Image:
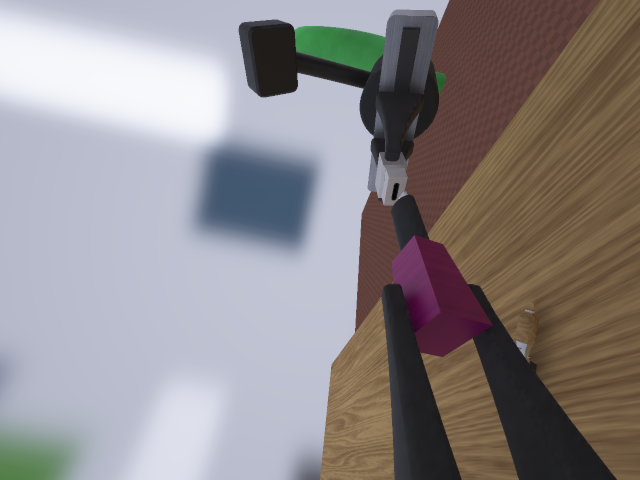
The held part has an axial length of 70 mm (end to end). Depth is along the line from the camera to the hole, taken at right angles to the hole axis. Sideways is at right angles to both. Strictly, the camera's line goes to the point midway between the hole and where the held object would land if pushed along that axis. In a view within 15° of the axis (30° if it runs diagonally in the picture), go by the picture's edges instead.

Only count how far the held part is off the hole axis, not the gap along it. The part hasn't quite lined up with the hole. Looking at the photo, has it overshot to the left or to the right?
It has overshot to the right.
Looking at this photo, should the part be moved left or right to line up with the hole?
It should be moved left.
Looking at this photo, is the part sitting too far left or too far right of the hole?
It's sitting too far right.
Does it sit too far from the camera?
No.
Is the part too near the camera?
Yes
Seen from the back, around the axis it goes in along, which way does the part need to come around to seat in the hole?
Counterclockwise
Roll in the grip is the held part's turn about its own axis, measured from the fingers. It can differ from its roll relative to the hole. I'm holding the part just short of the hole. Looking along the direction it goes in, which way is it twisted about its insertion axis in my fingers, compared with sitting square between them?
Clockwise
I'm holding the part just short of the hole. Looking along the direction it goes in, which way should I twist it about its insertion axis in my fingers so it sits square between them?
Counterclockwise
